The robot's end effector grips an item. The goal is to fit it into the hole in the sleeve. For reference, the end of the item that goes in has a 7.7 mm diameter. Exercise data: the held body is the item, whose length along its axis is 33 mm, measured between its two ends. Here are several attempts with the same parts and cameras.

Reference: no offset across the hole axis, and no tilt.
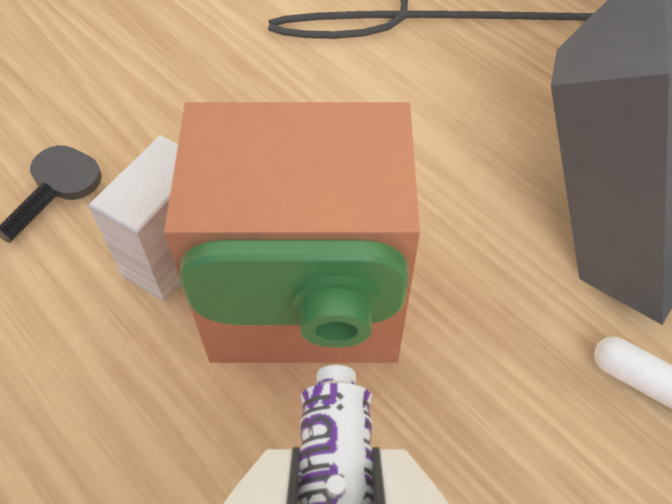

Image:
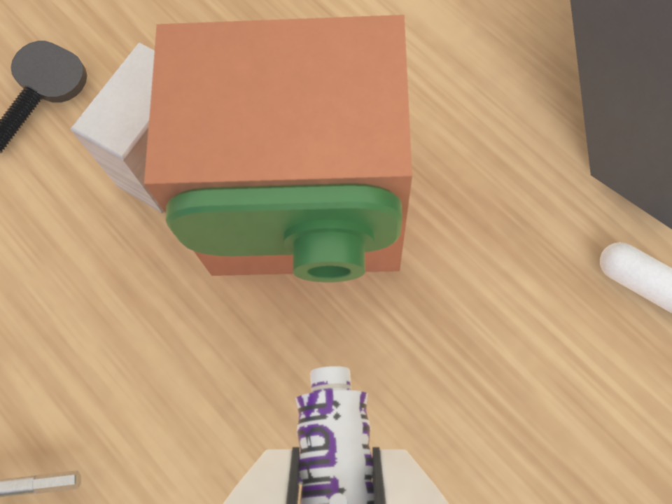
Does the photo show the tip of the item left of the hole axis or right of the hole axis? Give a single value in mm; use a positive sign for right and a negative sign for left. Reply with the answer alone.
0.0
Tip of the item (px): (330, 370)
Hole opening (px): (329, 272)
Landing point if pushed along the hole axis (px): (329, 272)

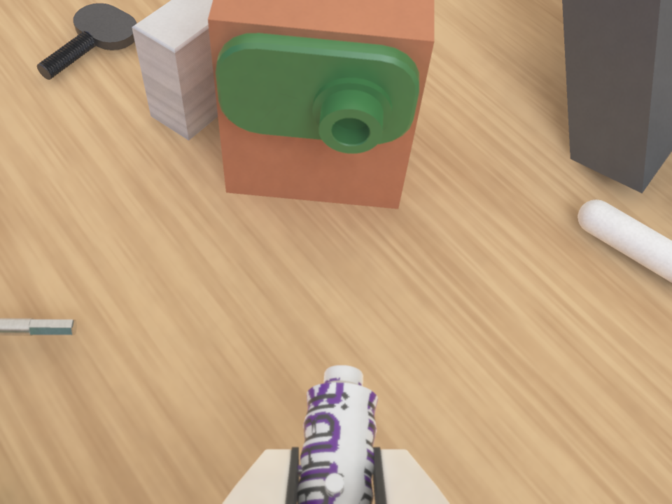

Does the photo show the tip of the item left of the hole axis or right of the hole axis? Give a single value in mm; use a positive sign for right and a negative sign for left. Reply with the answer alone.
2.7
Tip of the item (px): (343, 373)
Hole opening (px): (350, 132)
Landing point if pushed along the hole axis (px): (359, 164)

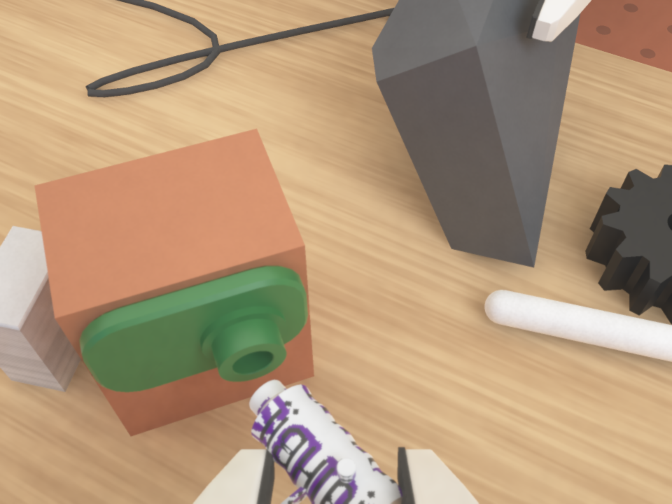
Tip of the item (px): (264, 394)
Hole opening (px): (253, 363)
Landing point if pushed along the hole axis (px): (251, 354)

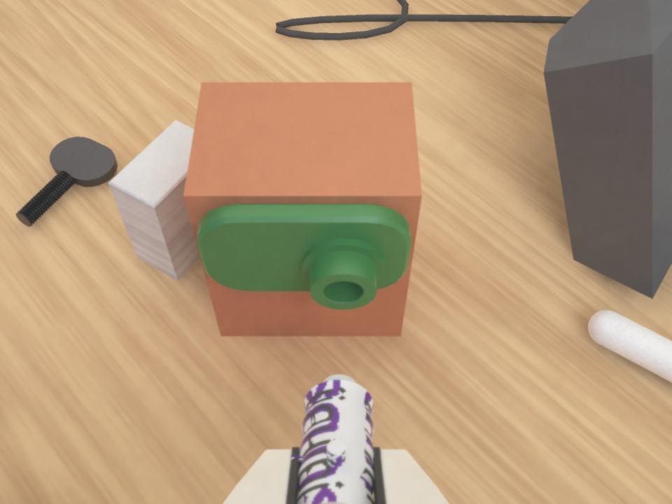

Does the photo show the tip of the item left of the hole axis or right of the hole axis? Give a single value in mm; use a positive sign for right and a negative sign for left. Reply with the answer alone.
-0.9
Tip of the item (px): (339, 387)
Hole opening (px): (343, 292)
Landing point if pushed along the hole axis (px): (339, 302)

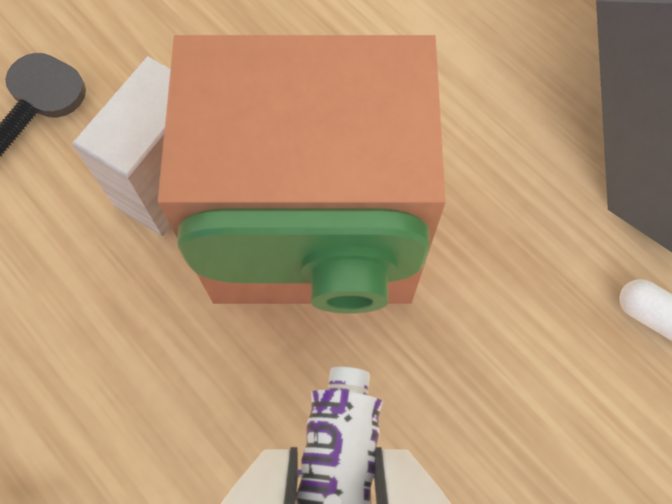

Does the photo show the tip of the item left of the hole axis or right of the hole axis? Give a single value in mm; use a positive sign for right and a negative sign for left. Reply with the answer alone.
0.0
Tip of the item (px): (350, 370)
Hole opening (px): (349, 302)
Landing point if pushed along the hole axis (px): (349, 313)
